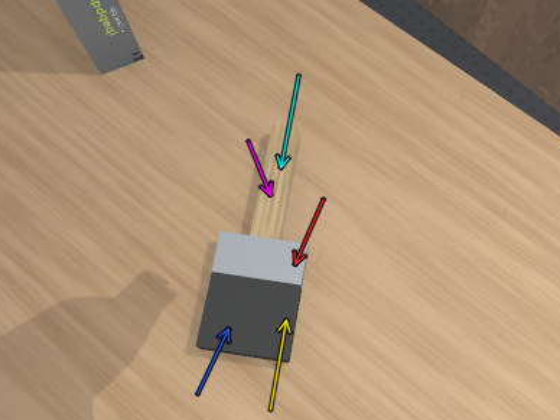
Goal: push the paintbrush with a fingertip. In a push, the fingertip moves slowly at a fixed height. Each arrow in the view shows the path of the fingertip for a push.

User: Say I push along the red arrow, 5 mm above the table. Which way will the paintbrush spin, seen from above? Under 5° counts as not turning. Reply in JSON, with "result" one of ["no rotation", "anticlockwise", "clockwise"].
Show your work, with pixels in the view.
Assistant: The push goes from (323, 199) to (295, 264).
In the view, it goes mostly down.
The center of mass is at (262, 256).
The push's line passes right of the center of mass.
Pushing down, right of the center of mass, turns it clockwise.
Answer: {"result": "clockwise"}
